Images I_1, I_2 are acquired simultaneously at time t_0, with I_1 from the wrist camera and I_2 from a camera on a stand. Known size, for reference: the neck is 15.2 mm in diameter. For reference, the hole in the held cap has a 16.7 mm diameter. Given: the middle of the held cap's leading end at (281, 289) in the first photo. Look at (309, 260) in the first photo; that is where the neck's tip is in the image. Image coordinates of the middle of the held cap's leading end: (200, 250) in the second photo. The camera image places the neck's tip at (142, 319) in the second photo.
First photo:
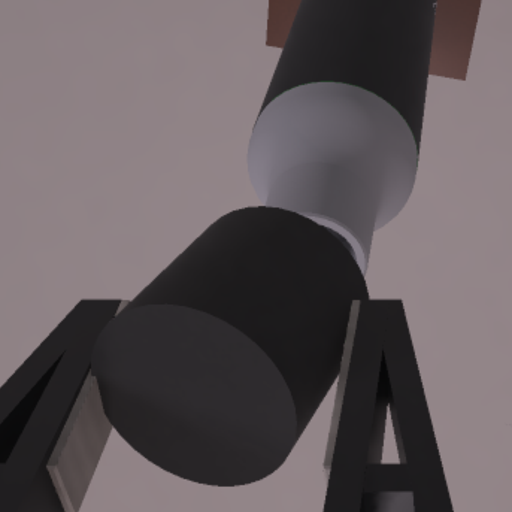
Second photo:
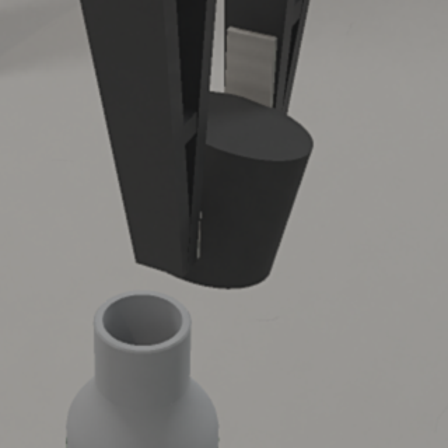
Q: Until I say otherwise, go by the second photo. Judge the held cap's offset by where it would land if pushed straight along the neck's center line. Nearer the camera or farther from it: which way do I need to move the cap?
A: Farther from it.
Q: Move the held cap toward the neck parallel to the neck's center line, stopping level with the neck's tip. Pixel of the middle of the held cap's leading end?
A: (197, 340)
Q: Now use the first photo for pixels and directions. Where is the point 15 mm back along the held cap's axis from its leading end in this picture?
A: (219, 366)
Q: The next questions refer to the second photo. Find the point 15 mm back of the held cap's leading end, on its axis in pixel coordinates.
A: (228, 159)
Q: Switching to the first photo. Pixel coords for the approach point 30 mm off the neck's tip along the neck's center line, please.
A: (267, 435)
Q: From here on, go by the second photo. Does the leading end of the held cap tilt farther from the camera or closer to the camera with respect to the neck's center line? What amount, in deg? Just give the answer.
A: 8.0° closer
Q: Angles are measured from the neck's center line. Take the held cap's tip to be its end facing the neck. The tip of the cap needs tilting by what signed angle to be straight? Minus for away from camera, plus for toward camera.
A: -8.0°
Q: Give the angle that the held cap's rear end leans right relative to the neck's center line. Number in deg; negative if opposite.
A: 13.7
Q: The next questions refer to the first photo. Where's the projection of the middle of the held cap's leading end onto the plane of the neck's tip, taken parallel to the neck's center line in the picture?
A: (305, 200)
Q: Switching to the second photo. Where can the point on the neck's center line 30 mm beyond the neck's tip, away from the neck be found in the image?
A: (142, 157)
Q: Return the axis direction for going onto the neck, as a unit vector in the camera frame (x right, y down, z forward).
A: [0.04, 0.82, 0.57]
